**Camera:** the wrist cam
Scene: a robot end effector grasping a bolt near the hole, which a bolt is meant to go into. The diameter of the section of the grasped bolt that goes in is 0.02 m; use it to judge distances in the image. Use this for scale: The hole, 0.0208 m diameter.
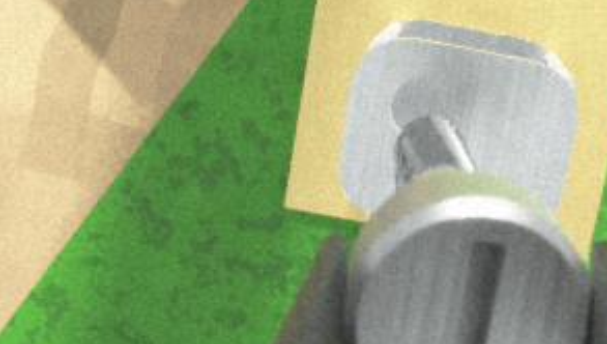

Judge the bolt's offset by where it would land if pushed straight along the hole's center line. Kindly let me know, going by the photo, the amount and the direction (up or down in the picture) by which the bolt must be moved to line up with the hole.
Up, 4 mm
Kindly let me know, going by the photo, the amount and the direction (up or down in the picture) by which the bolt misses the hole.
Down, 4 mm
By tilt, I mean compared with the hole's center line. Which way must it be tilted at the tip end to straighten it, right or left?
right
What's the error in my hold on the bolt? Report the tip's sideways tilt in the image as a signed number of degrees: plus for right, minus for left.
-6°
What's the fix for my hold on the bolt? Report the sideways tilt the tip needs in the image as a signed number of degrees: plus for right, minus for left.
6°
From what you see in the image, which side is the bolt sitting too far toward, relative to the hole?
The right
